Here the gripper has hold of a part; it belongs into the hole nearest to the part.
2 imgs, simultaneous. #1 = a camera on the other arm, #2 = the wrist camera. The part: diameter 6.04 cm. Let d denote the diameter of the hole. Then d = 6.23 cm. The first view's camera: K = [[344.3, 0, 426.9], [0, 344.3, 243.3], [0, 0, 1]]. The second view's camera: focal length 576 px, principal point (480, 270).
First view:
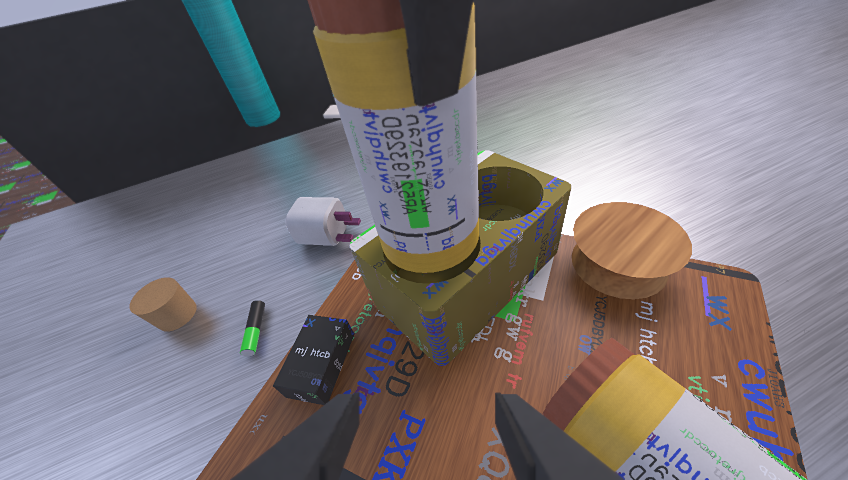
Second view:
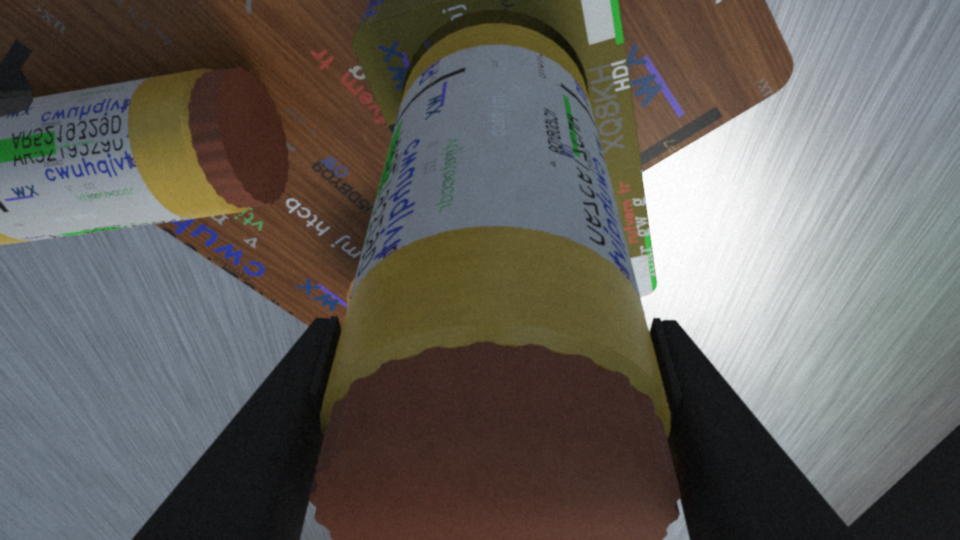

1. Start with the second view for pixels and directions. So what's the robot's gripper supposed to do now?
It's lined up and straight, so slide it straight in.

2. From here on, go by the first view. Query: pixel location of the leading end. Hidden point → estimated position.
(429, 236)

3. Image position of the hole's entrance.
(431, 244)

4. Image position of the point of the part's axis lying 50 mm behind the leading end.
(418, 169)

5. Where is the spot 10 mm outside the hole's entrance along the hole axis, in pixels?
(429, 232)

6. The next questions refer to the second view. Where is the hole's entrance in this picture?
(495, 106)

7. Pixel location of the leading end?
(495, 115)

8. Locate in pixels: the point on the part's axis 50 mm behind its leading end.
(494, 206)

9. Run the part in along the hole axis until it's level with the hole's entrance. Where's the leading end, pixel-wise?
(495, 106)

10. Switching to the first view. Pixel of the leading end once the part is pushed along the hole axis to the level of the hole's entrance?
(431, 244)
